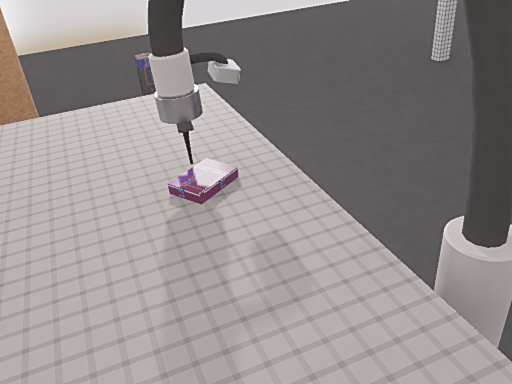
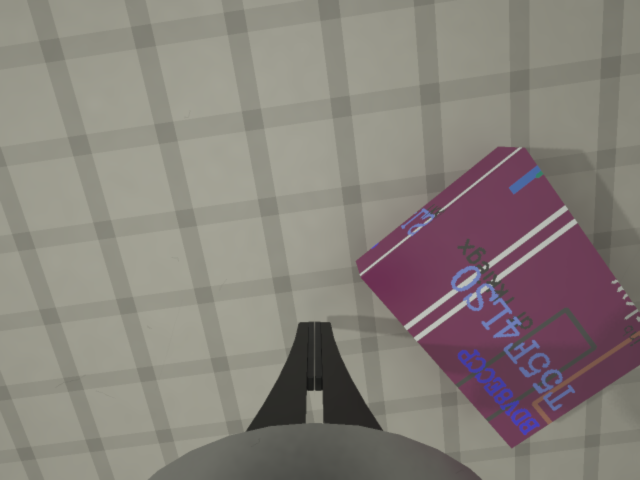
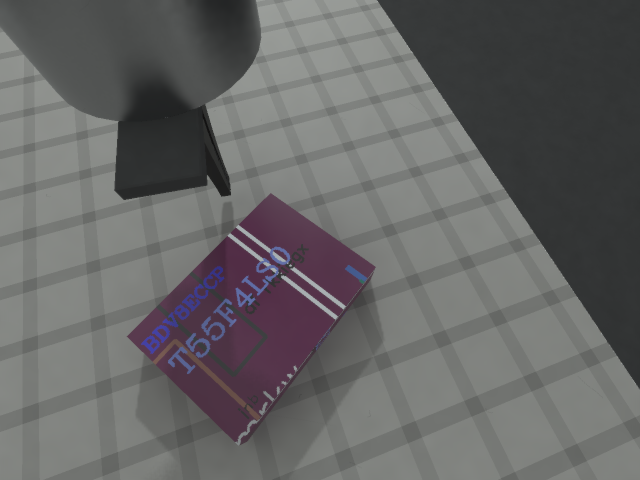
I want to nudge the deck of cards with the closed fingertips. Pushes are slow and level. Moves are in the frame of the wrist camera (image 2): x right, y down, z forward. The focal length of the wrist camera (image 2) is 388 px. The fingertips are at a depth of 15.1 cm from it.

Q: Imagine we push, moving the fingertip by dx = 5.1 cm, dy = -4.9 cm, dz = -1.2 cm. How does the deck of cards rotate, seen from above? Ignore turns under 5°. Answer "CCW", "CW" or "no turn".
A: CW

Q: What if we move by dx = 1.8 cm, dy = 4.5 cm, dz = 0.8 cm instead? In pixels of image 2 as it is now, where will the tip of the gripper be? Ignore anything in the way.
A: (357, 431)

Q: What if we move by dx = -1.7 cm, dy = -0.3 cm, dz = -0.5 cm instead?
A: (268, 323)
